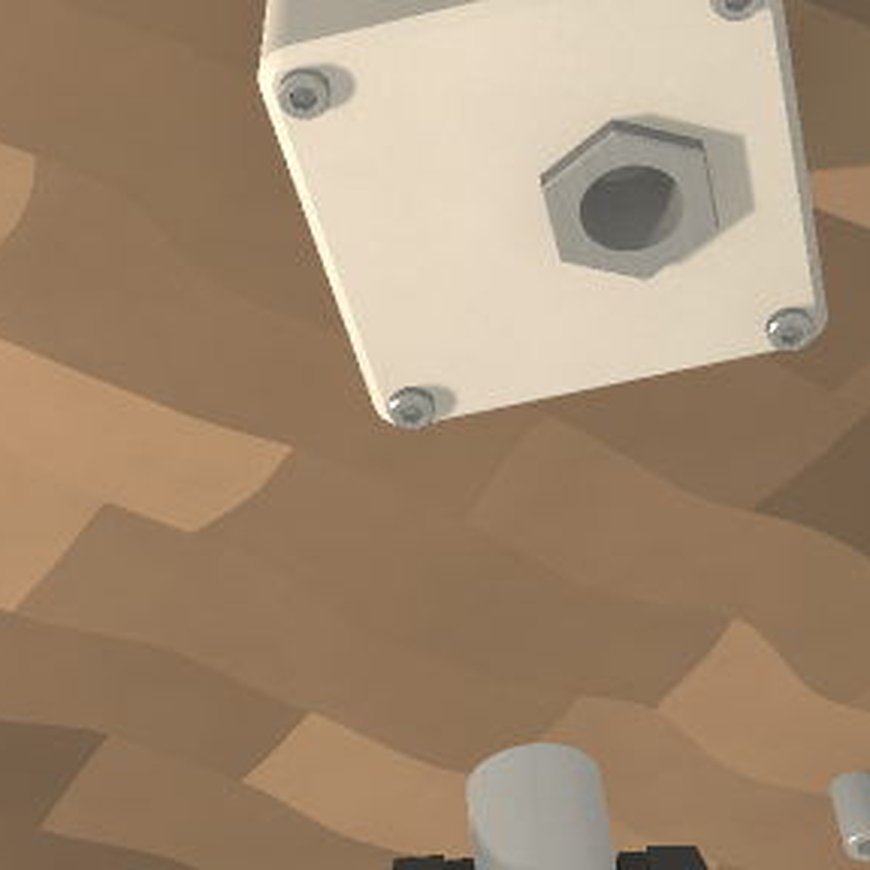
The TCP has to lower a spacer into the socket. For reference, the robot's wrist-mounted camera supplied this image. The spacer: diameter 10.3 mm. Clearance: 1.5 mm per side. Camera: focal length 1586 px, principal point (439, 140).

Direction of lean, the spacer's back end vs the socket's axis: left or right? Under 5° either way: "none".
none

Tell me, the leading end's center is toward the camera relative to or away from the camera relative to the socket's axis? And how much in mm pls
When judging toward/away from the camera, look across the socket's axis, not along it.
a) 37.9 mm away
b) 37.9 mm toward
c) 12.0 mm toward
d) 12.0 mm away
c

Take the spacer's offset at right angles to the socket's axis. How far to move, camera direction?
12.0 mm away from the camera.

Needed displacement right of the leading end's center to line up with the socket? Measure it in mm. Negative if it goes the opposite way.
18.2

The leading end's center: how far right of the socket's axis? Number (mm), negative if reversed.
-18.2

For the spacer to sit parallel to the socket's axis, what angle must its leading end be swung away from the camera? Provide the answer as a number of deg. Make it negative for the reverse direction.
2.2

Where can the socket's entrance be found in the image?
(631, 209)

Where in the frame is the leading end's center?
(533, 784)

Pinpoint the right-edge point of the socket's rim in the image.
(684, 200)

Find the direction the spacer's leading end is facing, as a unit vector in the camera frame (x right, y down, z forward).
[-0.08, -0.57, 0.82]

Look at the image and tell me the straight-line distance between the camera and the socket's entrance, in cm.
20.1 cm

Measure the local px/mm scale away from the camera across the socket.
6.4

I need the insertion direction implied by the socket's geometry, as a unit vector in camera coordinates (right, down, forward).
[-0.03, -0.54, 0.84]

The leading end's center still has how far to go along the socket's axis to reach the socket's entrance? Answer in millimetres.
87.5 mm

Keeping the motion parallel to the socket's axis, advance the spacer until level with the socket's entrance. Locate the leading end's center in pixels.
(473, 155)

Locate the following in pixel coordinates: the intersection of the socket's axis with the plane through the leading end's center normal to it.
(781, 843)

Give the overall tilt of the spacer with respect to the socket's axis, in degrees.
3.0°
